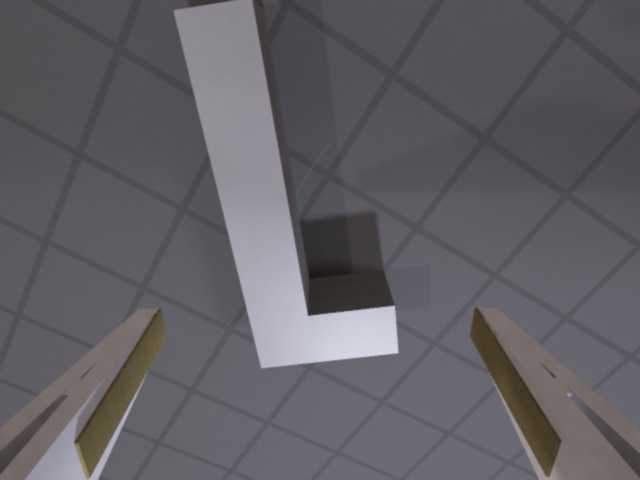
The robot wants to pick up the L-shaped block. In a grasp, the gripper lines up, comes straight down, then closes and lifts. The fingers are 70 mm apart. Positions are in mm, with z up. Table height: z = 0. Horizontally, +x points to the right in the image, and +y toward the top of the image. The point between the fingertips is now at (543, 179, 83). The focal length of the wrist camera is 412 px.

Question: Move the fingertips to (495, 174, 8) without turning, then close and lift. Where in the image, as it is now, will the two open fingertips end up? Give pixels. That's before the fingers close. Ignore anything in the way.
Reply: (108, 222) and (285, 222)

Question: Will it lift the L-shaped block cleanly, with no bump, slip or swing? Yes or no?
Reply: No
